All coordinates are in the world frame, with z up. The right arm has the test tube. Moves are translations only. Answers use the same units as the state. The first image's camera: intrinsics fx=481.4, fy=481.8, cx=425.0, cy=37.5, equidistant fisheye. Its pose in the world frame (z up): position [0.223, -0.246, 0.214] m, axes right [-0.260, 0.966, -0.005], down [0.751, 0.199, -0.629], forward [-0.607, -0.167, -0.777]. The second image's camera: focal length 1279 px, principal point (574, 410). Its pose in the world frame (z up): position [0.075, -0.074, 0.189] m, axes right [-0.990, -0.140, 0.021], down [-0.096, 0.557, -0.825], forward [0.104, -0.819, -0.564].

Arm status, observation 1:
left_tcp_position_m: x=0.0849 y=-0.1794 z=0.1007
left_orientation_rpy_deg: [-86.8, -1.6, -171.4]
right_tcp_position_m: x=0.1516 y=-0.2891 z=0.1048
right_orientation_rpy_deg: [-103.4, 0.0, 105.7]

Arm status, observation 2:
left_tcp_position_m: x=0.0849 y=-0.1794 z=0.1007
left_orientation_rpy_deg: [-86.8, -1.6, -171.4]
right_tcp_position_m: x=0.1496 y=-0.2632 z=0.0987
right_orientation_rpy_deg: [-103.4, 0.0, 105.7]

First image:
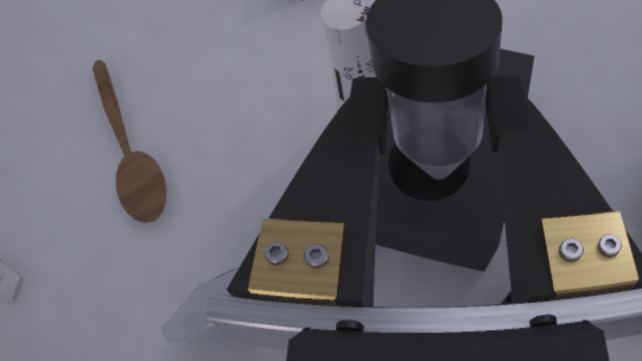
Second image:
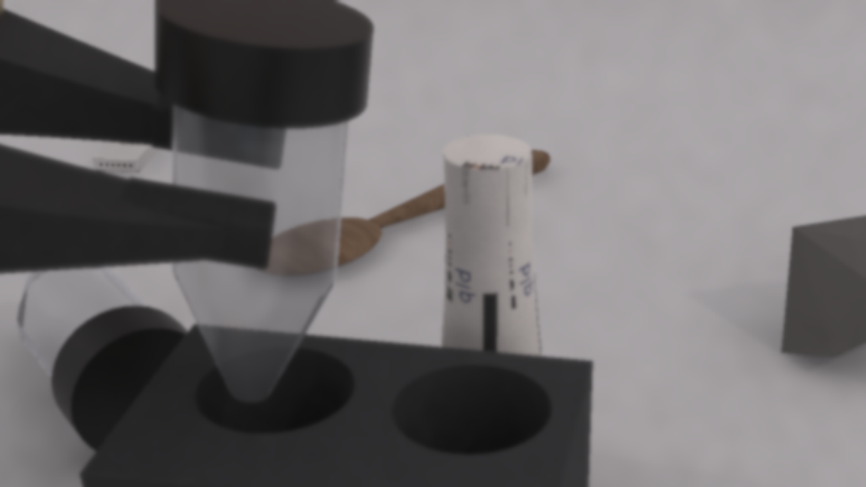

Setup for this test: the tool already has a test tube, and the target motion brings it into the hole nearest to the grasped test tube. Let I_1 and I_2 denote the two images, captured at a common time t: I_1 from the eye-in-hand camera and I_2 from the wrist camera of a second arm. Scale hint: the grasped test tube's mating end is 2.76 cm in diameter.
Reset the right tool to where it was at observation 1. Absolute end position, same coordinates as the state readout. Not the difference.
x=0.1516 y=-0.2891 z=0.1048
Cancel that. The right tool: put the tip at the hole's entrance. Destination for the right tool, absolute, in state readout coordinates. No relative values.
x=0.1465 y=-0.2677 z=0.0970
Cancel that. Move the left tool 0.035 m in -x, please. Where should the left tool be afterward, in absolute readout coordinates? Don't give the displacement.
x=0.0499 y=-0.1794 z=0.1007
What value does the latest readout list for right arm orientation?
[-103.4, 0.0, 105.7]
